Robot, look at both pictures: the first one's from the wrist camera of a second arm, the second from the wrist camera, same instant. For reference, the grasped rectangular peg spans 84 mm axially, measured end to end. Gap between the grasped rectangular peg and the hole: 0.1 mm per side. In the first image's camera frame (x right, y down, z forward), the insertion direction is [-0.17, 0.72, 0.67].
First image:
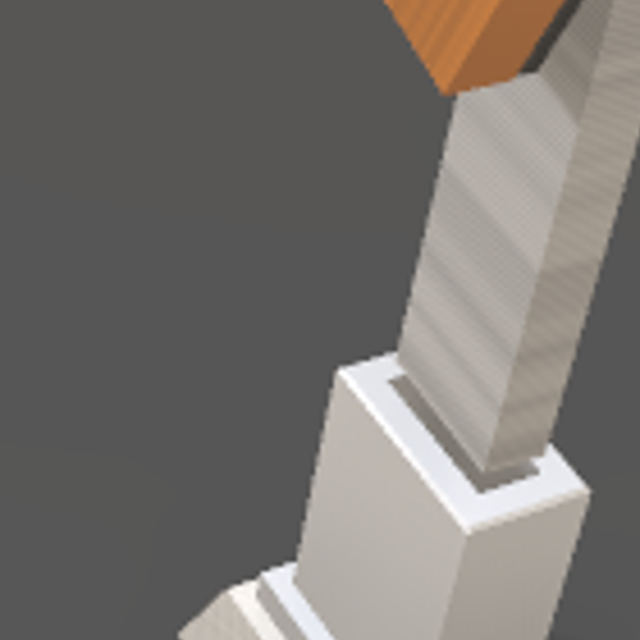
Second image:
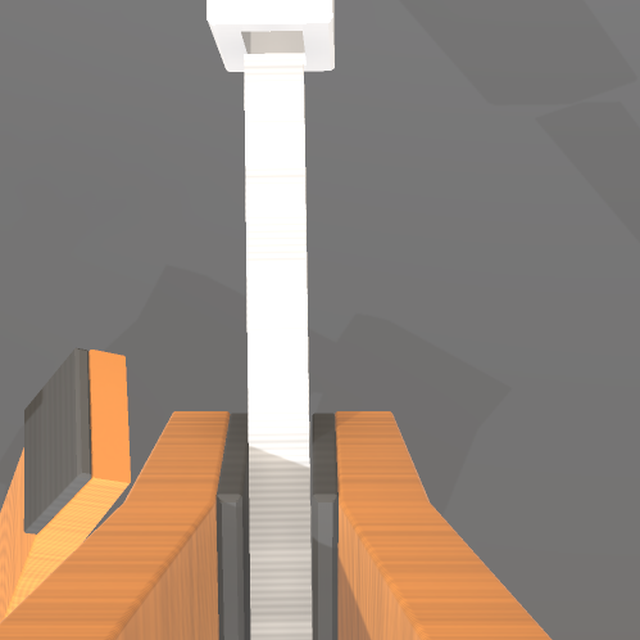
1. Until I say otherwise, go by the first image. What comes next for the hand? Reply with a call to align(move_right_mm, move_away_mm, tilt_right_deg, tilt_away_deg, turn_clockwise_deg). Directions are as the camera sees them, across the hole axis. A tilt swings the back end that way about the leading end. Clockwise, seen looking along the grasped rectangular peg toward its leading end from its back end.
align(-0.1, 0.0, 0, 0, -1)
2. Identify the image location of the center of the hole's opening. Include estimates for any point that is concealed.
(463, 426)
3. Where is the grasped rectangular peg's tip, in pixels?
(468, 407)
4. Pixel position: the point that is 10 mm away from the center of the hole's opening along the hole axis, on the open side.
(487, 331)
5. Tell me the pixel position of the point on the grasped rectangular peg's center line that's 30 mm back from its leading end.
(551, 97)
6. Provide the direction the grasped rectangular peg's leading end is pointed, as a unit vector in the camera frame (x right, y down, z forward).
[-0.18, 0.72, 0.67]
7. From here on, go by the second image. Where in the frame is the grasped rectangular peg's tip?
(275, 70)
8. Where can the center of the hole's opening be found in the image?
(275, 49)
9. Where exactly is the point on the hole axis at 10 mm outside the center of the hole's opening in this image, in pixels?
(275, 149)
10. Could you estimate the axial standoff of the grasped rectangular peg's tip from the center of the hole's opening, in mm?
2.1 mm
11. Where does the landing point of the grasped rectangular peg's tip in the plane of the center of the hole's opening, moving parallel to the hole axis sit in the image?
(275, 49)
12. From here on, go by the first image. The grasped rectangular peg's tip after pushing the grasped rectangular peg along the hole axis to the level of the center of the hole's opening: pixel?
(463, 427)
